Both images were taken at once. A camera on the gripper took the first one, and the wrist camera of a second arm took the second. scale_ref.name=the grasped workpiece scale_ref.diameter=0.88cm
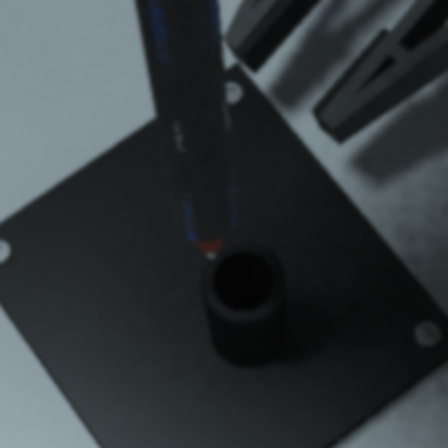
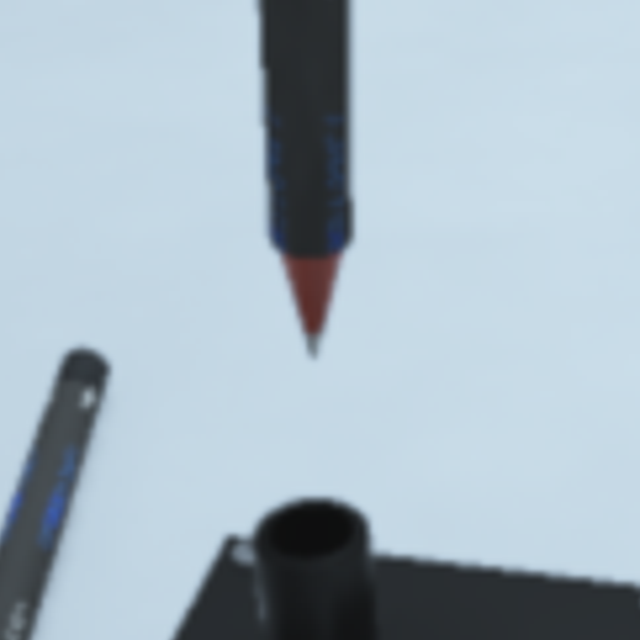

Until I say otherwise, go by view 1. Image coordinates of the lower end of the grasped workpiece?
(211, 255)
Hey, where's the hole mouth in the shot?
(243, 281)
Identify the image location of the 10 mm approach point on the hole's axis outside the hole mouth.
(241, 262)
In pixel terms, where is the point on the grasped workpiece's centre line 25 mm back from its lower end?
(201, 183)
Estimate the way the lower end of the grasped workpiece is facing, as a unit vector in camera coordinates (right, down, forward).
[0.05, 0.42, 0.91]
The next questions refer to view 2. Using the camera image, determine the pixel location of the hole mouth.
(311, 531)
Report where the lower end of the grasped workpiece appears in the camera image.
(314, 356)
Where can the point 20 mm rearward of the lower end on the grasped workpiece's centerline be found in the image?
(309, 196)
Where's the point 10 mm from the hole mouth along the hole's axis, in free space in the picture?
(305, 461)
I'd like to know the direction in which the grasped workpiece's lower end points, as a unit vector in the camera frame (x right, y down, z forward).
[-0.04, 0.80, 0.60]
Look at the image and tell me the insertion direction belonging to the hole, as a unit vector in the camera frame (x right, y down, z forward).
[0.02, 0.83, 0.55]
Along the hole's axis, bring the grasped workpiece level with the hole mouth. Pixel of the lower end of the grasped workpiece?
(326, 506)
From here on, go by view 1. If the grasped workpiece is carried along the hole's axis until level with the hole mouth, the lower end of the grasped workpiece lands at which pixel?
(217, 296)
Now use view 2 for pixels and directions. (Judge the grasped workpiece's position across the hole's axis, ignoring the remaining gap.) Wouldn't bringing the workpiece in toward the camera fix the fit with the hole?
Yes
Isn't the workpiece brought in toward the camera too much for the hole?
No
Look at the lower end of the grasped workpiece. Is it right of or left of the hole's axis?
Right
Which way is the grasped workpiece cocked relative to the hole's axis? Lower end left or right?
Left
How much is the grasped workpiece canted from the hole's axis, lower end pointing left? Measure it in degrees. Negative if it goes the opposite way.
2.5
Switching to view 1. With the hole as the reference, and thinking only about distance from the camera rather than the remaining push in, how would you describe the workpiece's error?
Closer to the camera than the target
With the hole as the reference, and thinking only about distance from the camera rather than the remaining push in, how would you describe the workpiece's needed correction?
Further from the camera
